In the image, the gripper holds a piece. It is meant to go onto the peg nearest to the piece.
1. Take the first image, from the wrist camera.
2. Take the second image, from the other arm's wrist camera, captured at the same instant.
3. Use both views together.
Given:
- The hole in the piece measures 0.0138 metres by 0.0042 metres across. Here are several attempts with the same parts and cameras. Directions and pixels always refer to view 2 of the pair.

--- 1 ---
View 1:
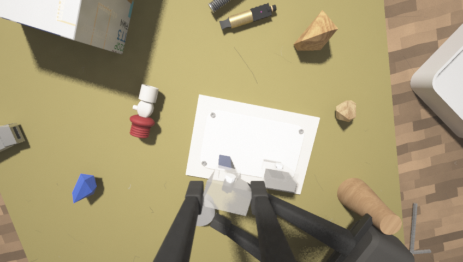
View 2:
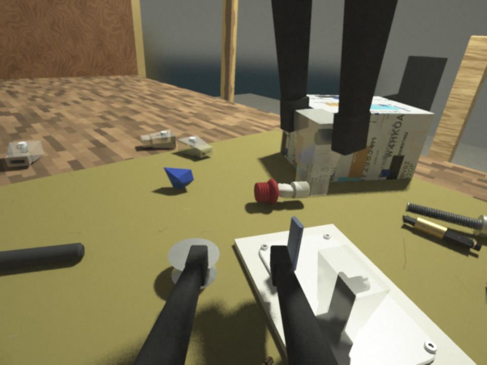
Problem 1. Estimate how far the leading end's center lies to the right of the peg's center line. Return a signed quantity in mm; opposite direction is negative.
+4.0
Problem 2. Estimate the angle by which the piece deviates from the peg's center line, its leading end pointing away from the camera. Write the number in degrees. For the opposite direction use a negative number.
+0.7
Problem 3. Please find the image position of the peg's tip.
(297, 221)
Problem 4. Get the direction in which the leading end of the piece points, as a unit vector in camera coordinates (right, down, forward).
[-0.02, 0.89, 0.45]
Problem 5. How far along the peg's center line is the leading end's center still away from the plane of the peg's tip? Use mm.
24.8 mm

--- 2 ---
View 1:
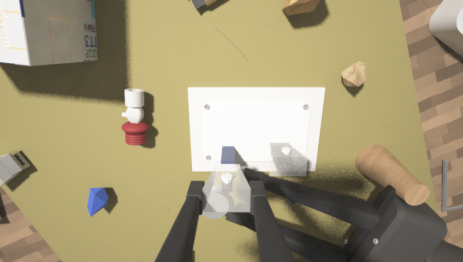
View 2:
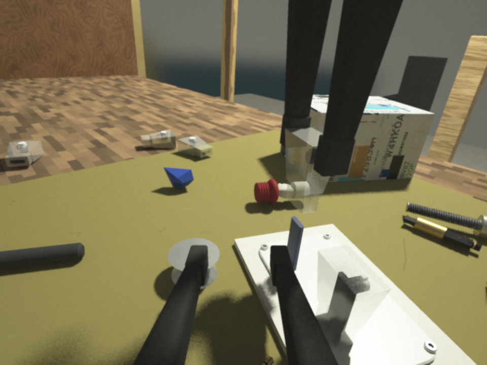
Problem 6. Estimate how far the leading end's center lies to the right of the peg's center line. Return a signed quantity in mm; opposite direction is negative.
-0.1
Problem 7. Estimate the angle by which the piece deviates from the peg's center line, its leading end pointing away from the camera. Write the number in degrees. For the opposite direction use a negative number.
0.0
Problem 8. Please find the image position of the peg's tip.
(297, 221)
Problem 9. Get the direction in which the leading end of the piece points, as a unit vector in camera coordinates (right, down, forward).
[-0.06, 0.89, 0.45]
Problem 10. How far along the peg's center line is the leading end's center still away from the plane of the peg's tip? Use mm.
13.3 mm

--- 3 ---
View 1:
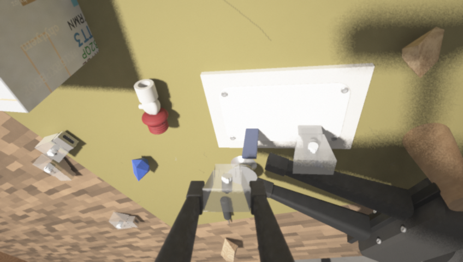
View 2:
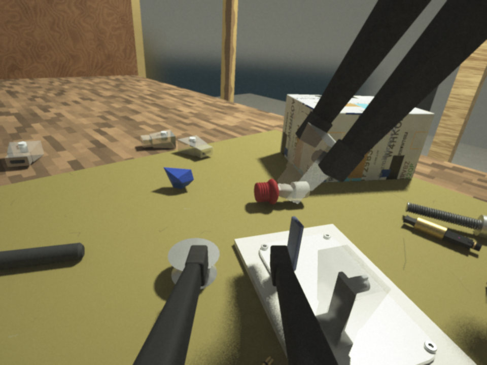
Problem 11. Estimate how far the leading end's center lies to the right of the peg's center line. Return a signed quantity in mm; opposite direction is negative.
-9.4
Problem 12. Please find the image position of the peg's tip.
(297, 221)
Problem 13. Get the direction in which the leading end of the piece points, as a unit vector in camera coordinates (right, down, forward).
[-0.51, 0.75, 0.43]
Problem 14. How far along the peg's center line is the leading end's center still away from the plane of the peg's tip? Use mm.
12.6 mm

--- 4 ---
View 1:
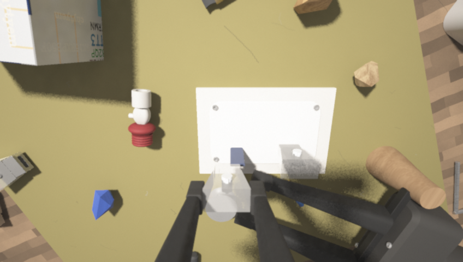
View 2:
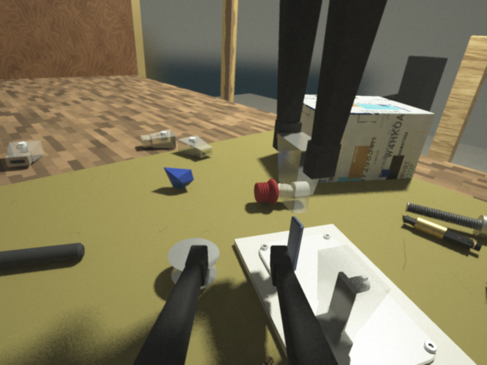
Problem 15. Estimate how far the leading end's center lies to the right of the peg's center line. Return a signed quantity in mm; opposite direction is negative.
-5.0
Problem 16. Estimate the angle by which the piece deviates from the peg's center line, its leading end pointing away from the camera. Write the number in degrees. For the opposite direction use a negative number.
0.0
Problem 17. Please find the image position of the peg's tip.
(297, 221)
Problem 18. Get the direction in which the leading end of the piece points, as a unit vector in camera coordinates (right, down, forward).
[-0.06, 0.89, 0.44]
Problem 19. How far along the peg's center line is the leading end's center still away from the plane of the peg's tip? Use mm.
7.9 mm

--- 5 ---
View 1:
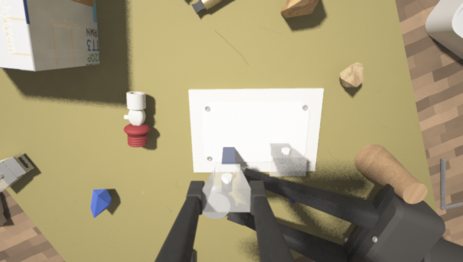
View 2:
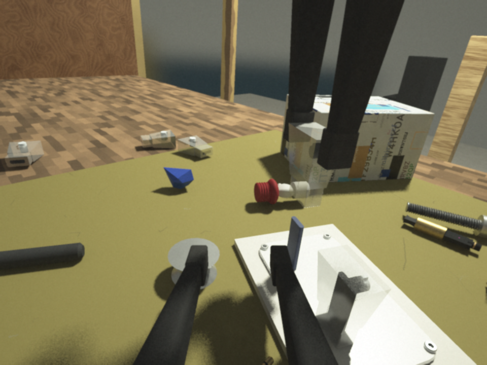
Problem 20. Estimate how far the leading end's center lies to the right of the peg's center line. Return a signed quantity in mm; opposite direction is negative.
+1.4
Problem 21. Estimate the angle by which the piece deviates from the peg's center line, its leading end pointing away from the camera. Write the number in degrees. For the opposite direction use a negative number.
0.0
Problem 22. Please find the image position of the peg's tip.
(297, 221)
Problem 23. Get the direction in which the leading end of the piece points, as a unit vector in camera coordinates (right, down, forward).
[-0.06, 0.89, 0.44]
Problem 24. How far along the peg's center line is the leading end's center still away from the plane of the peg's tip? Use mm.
16.3 mm
